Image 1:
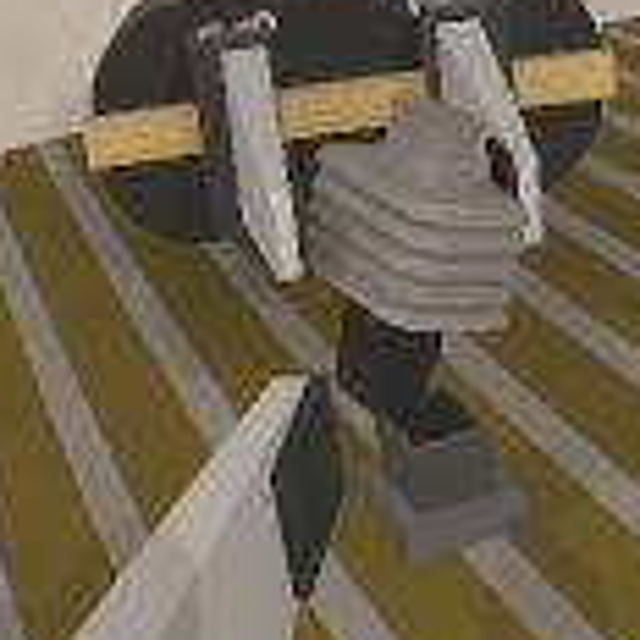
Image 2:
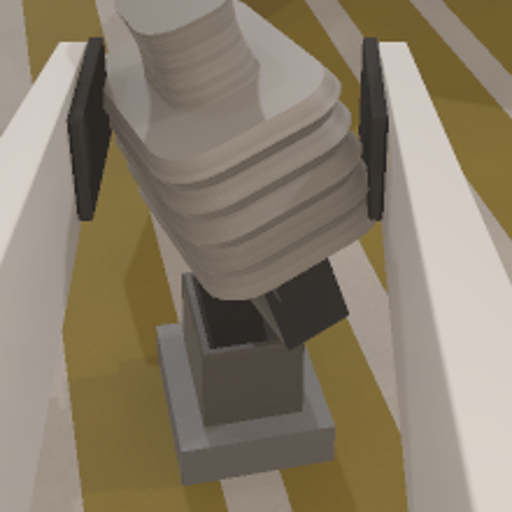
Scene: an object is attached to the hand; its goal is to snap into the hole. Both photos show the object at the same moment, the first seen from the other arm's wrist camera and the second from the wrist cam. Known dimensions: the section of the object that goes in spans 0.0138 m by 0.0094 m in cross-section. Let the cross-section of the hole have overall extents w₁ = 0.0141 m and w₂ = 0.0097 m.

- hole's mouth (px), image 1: x=429, y=416
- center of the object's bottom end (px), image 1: x=377, y=398
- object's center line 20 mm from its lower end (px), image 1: x=399, y=286
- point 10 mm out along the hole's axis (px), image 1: x=422, y=362
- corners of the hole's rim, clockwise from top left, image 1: x=387, y=407, x=440, y=391, x=472, y=425, x=417, y=442
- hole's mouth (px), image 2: x=240, y=305
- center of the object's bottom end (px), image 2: x=297, y=307
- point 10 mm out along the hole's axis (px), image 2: x=239, y=246
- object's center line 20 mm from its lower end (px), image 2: x=251, y=193
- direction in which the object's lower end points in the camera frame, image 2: [0.30, 0.84, 0.45]
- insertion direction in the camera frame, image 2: [-0.01, 0.90, 0.43]
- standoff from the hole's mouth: 3 mm
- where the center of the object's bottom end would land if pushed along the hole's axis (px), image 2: x=297, y=324
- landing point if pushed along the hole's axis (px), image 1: x=379, y=413
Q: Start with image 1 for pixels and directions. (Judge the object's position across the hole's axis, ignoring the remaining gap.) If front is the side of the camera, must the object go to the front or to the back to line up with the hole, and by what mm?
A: To the front, 3 mm.
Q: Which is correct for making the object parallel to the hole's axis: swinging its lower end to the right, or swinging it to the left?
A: right
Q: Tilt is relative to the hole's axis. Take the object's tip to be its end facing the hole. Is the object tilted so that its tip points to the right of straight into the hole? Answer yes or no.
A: no
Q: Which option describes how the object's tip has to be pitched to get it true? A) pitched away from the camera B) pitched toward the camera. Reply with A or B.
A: A
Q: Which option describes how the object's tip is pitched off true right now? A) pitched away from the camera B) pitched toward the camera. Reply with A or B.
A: B
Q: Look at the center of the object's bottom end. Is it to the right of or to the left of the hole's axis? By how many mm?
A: left, 8 mm
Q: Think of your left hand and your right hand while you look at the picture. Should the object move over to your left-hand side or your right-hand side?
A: It should move over to the right-hand side.
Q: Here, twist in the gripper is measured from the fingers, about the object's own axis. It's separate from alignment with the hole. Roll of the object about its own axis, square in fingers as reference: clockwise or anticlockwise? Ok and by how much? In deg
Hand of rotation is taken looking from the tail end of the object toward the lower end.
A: anticlockwise, 25°
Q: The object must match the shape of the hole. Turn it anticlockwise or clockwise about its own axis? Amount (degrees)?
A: clockwise, 12°
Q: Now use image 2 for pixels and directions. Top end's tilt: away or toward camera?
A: toward
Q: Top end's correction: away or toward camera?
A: away
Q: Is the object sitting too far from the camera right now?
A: No
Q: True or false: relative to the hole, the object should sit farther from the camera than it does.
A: True
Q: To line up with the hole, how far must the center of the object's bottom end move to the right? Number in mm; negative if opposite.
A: -8
